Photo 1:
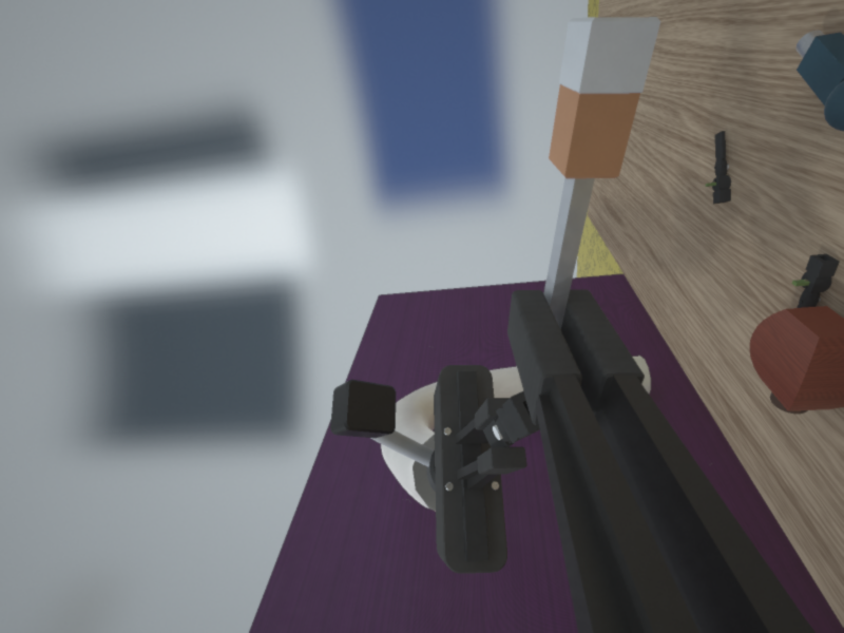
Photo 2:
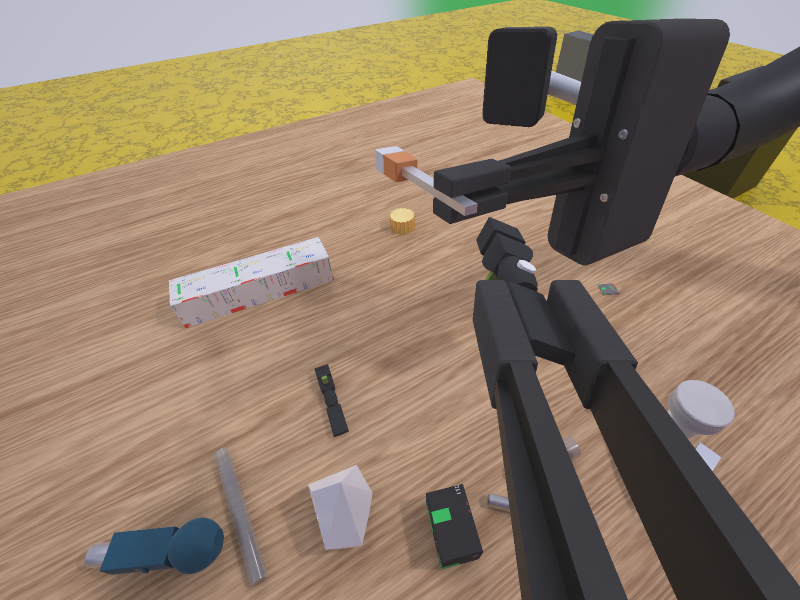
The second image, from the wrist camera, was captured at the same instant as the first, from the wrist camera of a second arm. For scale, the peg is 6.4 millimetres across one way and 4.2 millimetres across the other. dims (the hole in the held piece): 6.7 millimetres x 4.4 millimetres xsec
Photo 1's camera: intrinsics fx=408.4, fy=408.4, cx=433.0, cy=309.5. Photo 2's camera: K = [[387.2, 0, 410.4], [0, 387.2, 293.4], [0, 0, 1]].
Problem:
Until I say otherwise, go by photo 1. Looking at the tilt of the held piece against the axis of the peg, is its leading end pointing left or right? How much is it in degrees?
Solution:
Right, 13.2 degrees
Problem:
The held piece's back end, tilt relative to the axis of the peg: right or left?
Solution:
Left
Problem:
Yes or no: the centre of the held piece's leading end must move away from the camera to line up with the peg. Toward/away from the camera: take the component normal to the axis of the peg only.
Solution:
No
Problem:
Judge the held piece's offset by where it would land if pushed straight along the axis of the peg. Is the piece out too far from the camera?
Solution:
Yes
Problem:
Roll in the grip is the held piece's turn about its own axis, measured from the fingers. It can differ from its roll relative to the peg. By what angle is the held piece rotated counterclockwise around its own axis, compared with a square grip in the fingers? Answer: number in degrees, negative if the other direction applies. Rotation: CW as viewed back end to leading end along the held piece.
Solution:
-23.1
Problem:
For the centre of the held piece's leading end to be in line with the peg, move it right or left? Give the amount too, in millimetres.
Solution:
Left, 0.1 mm
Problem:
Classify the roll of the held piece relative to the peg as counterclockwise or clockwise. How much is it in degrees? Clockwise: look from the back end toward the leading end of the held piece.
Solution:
Clockwise, 24.5 degrees
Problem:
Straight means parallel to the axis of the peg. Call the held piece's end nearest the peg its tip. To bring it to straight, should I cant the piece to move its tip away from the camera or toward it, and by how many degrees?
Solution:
Tip away from the camera, 26.2°
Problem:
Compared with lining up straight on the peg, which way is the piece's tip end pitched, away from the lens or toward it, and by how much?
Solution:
Toward the lens, 26.2°
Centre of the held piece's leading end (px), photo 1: (533, 408)
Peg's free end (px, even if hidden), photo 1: (541, 367)
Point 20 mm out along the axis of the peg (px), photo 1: (531, 412)
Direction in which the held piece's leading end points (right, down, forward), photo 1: [0.07, -0.44, -0.90]
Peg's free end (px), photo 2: (471, 209)
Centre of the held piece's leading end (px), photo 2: (496, 234)
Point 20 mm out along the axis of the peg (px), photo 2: (501, 228)
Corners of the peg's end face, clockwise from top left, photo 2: (465, 206), (477, 203), (476, 212), (464, 215)
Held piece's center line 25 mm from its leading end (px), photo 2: (510, 265)
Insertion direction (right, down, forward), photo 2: [-0.48, -0.52, 0.71]
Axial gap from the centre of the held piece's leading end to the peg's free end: 21.6 mm
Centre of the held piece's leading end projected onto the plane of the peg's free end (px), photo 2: (464, 214)
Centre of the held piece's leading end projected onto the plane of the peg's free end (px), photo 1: (542, 360)
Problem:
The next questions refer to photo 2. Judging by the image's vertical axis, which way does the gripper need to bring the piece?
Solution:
Up
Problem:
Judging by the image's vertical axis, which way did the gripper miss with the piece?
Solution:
Down
